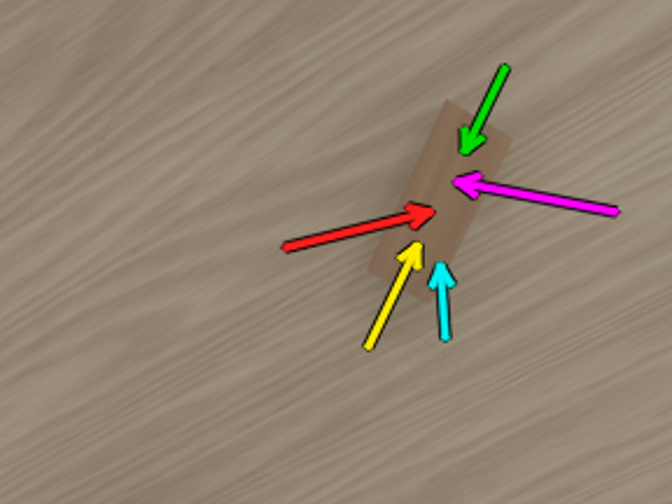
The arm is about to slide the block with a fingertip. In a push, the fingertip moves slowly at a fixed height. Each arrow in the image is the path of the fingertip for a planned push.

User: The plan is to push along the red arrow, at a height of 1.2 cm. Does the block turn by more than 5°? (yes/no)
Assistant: yes
